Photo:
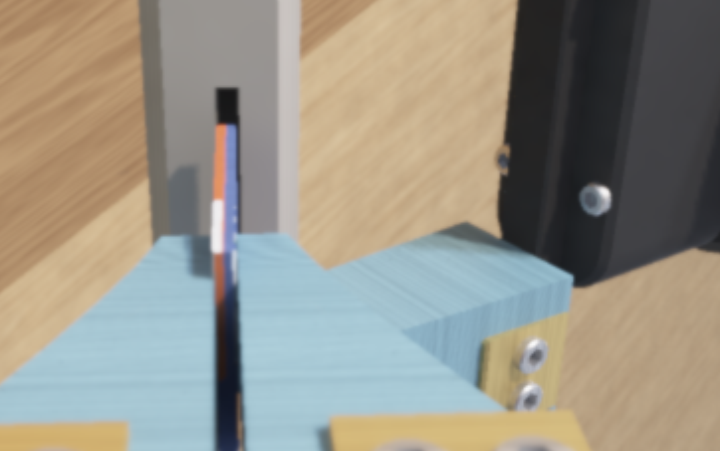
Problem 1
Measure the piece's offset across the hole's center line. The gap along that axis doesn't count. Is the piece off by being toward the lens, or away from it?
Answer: Away from the lens, 3 mm.
